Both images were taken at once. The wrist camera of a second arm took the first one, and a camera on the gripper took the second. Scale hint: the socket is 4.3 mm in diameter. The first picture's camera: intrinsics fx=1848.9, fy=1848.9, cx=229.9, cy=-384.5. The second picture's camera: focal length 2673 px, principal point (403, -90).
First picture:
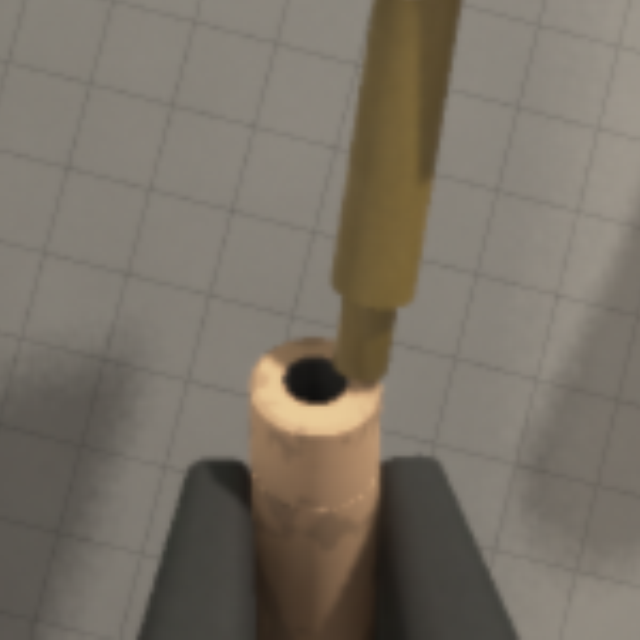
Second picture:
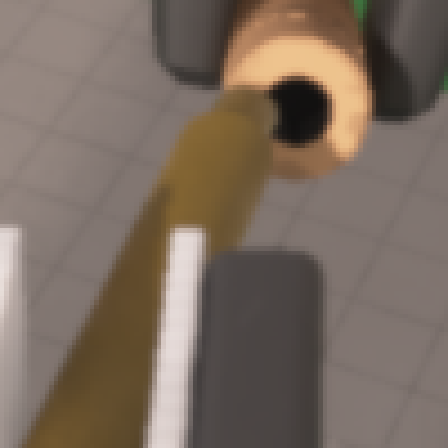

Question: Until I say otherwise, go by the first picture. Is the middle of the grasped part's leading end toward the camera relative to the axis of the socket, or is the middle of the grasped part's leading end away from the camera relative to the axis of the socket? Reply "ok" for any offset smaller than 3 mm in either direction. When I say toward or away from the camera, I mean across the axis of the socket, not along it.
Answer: ok

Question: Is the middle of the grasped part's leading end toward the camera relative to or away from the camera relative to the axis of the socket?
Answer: Away

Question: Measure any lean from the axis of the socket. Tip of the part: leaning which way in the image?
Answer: Left

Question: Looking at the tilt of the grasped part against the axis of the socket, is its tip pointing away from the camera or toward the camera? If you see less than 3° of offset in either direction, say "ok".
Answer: Toward

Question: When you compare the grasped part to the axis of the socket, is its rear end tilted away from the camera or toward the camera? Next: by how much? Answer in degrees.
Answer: 15° away
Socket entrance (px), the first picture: (315, 380)
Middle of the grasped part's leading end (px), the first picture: (359, 367)
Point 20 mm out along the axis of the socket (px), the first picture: (316, 131)
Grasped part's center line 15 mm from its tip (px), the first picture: (393, 154)
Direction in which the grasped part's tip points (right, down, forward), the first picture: [-0.14, 0.98, 0.12]
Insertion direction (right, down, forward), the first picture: [0.01, 0.93, 0.36]
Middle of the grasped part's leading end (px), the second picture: (245, 111)
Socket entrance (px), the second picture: (296, 110)
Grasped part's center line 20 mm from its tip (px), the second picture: (166, 280)
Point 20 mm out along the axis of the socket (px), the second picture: (301, 206)
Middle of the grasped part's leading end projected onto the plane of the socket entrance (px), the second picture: (245, 109)
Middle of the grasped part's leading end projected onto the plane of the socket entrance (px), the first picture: (359, 374)
